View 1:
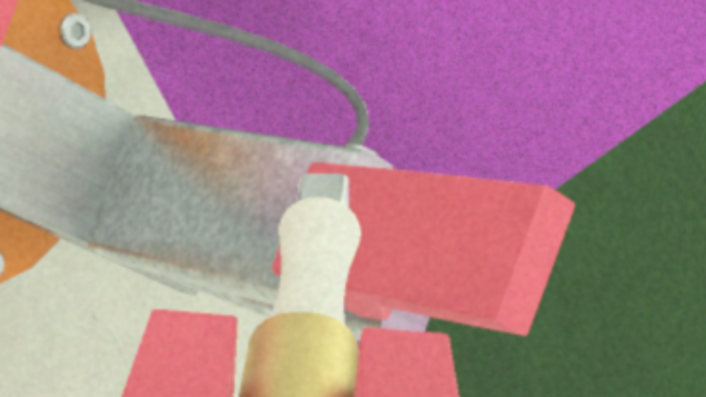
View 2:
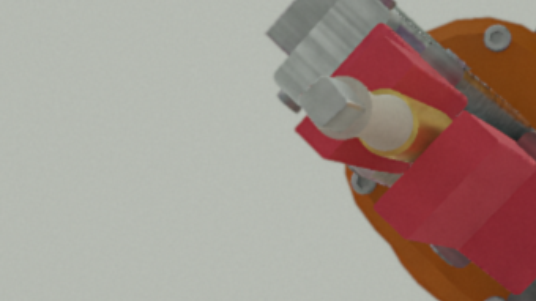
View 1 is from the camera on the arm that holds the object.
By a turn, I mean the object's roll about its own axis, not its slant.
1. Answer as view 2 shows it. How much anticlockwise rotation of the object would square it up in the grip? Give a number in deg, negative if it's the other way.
6

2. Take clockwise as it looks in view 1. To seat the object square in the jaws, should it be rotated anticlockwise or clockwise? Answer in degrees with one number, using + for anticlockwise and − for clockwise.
-6
